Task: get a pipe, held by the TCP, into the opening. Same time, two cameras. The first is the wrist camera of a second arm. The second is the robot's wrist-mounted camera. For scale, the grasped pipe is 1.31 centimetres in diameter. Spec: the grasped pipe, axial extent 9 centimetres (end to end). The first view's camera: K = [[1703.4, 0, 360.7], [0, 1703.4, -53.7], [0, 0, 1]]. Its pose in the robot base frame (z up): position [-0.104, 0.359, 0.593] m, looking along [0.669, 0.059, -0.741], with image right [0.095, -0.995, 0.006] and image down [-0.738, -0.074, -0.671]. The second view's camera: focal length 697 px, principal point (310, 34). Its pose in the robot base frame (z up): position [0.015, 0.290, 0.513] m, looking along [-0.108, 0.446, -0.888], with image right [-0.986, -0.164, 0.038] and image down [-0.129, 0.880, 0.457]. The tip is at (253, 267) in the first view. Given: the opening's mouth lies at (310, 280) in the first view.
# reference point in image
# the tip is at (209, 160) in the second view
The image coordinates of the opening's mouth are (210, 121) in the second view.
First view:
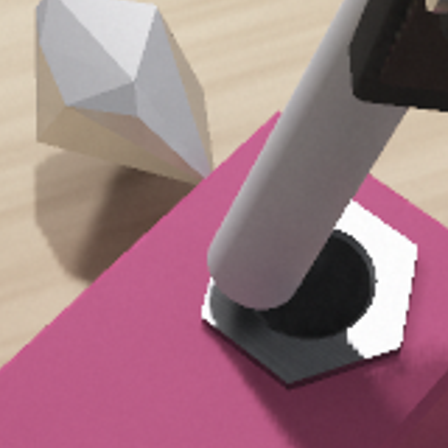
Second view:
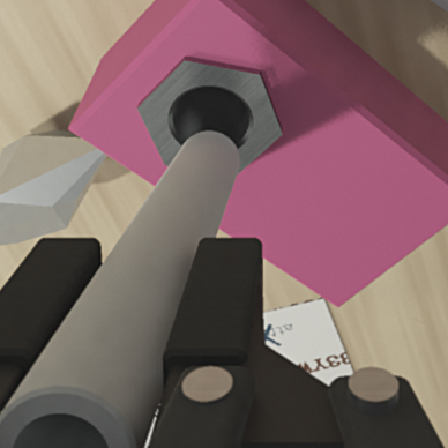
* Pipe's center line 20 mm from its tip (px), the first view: (303, 181)
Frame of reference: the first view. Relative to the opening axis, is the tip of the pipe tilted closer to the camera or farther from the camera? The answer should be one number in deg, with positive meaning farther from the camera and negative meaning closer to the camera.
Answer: -2
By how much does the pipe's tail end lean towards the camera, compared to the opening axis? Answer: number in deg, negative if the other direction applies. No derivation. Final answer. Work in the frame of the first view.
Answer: -2
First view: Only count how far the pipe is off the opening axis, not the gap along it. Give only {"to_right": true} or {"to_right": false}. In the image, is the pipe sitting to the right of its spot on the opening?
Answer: {"to_right": false}
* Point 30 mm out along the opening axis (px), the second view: (195, 218)
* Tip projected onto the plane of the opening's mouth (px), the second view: (210, 151)
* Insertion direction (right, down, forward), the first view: [-0.01, 0.67, 0.74]
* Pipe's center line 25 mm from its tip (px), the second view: (189, 201)
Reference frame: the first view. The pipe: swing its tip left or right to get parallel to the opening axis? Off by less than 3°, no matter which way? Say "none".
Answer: Right
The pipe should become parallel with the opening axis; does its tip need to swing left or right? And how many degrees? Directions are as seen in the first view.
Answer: 21° right
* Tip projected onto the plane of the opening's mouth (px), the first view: (254, 280)
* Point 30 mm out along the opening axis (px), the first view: (307, 153)
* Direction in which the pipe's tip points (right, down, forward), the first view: [-0.36, 0.67, 0.65]
